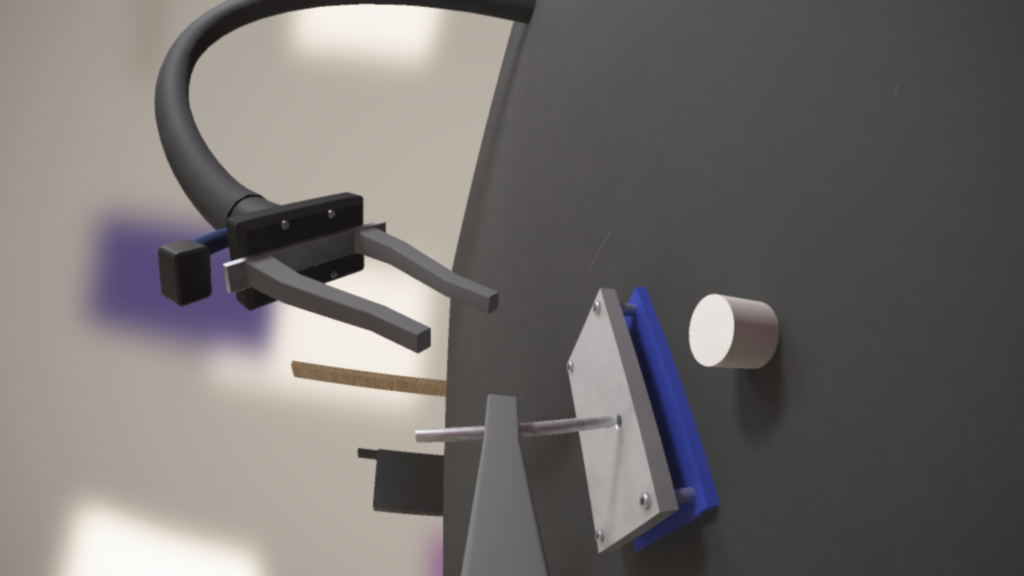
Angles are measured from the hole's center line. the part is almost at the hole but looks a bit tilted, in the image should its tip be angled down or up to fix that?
its tip should be angled down.
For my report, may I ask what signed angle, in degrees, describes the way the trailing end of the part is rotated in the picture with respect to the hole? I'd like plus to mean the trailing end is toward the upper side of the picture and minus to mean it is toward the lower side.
-6°
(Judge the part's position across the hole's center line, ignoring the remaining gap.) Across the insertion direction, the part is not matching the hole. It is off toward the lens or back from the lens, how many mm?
Toward the lens, 2 mm.
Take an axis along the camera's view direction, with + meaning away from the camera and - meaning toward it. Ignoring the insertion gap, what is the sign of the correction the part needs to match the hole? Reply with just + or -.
+
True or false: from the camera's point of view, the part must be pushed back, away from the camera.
True
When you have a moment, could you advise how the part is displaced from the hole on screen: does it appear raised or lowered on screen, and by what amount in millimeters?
Raised, 1 mm
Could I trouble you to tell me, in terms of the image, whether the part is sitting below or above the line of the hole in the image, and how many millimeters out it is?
Above, 1 mm
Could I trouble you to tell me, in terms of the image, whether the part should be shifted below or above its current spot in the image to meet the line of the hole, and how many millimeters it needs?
Below, 1 mm
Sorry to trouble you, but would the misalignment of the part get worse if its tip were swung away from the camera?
No
